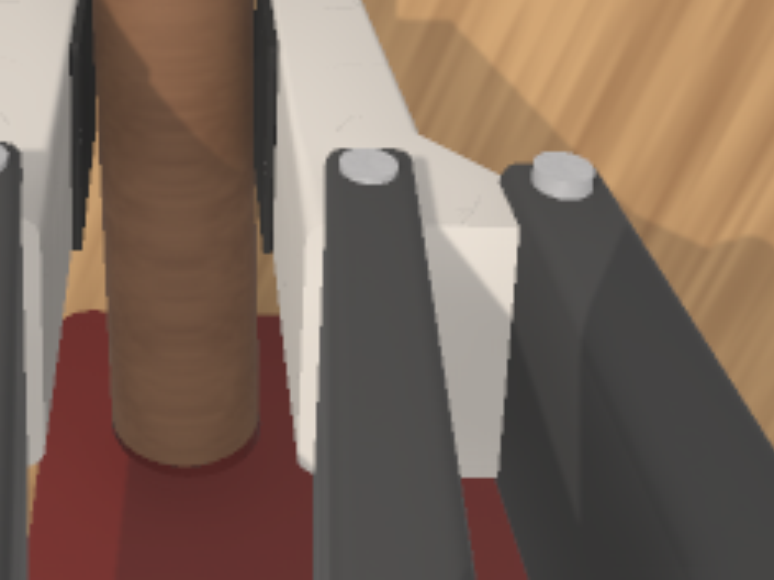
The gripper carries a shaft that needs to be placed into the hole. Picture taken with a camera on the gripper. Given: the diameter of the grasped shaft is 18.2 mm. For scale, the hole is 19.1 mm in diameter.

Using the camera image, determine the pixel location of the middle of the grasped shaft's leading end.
(185, 424)
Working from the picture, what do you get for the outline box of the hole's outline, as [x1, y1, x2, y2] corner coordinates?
[112, 370, 260, 476]
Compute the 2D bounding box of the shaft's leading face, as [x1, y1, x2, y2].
[128, 384, 242, 466]
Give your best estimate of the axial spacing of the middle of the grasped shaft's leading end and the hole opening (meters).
0.0030
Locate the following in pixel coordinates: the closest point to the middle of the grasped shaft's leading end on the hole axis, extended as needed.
(186, 400)
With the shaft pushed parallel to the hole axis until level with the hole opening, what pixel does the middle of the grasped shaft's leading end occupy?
(185, 444)
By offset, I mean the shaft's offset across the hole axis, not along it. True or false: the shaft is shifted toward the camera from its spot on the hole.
True
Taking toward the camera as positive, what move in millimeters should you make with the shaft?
-4.1 mm
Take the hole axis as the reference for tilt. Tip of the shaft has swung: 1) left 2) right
2
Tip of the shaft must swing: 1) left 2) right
1
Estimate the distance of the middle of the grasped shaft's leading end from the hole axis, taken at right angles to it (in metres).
0.0041
